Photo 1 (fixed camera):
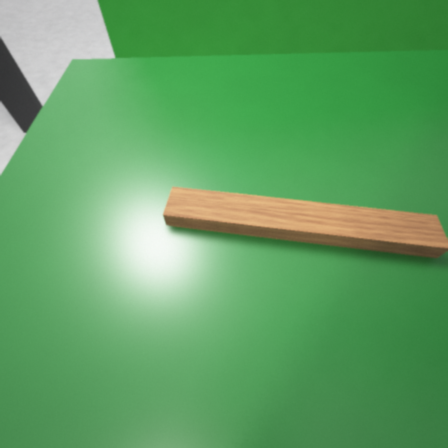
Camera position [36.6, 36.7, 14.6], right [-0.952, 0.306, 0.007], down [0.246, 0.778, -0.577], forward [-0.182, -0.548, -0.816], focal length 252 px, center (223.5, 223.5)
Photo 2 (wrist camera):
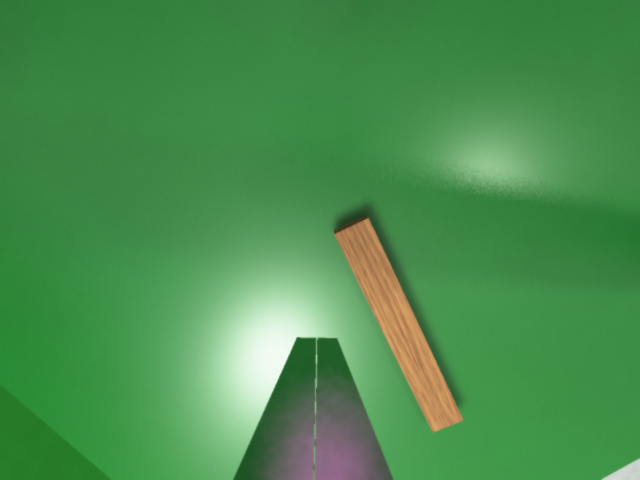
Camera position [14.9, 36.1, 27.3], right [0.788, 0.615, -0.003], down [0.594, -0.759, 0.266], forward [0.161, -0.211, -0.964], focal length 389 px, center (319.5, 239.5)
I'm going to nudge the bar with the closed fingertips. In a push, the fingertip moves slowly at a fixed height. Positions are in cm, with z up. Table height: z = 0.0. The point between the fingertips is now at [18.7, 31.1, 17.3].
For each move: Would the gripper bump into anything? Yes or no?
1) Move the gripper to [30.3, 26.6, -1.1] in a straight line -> Yes
